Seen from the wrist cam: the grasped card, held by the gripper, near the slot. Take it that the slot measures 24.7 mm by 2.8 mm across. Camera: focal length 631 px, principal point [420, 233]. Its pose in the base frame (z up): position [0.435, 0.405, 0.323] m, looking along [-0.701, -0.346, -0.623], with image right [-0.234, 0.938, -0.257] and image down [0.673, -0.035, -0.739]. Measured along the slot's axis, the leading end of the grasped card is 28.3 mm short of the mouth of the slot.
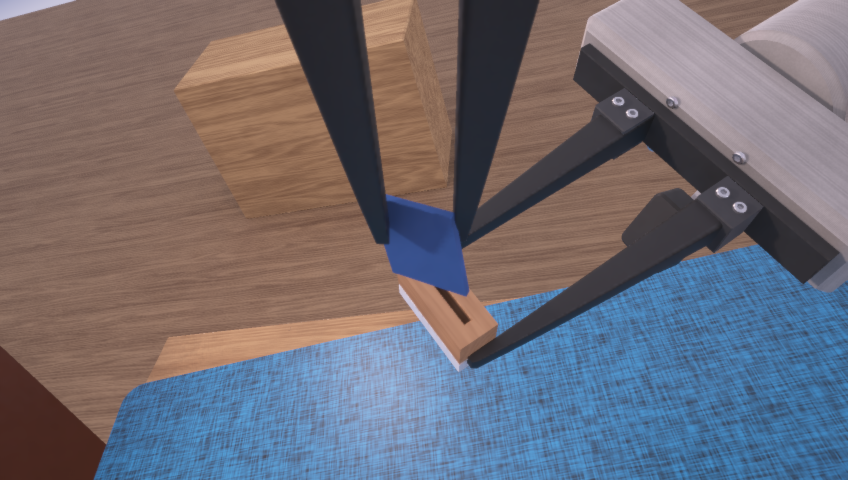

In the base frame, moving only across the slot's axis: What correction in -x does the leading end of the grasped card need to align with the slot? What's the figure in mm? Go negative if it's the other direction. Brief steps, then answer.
Move right ≈ 4.7 mm, along [-0.22, 0.95, -0.23]
Move away from the camera ≈ 9.6 mm, along [-0.94, -0.14, 0.32]
x: 4.7 × -0.22 + 9.6 × -0.94 = -10.1 mm
Answer: 10.1

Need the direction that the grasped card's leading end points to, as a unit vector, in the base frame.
[-0.10, -0.12, -0.99]

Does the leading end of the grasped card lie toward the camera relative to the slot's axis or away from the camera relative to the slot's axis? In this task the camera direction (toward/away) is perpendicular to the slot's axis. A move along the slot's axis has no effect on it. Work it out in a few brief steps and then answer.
Leading end at [430, 281], slot at [445, 293]
Gap along the axis ≈ 28.3 mm
Pushed straight in, it lands at [431, 320]
Its miss has a component of 26.9 px toward the camera
Scale that way ≈ 2.8 px/mm
Offset = 26.9 / 2.8 = 9.6 mm
Answer: toward

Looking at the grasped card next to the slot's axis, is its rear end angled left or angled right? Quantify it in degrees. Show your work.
Leading end at [430, 281]
30 mm back along its center line: [411, 209]
If it were straight, that would be at [428, 227]
The difference has a component of 17.4 px left
At about 4.03 px/mm, that's 17.4 / 4.03 = 4.3 mm
Its rear end leans asin(4.3 / 30) = 8° that way, so its leading end points right
Answer: 8 degrees left

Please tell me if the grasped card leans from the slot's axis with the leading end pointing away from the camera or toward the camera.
toward

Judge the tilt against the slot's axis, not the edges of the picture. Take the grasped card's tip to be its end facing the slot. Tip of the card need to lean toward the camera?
No

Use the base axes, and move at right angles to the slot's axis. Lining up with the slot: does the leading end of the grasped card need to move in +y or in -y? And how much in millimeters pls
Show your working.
Move right ≈ 4.7 mm, along [-0.22, 0.95, -0.23]
Move away from the camera ≈ 9.6 mm, along [-0.94, -0.14, 0.32]
y: 4.7 × 0.95 + 9.6 × -0.14 = 3.1 mm
Answer: 3.1 mm +y

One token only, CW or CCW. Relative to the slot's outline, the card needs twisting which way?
CW

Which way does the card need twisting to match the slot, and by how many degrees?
Clockwise, 28°

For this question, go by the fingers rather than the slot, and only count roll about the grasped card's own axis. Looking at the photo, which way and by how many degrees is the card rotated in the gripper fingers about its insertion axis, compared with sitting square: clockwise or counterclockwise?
clockwise, 29°

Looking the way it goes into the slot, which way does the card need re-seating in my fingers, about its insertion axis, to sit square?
Counterclockwise

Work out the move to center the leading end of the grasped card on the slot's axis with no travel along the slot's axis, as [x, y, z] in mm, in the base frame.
[-10.0, 3.1, 1.9]
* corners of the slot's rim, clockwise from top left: [421, 268], [427, 264], [471, 319], [464, 324]
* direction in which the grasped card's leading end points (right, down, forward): [0.17, 0.67, 0.73]
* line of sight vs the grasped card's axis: 39 degrees
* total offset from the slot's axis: 10.7 mm
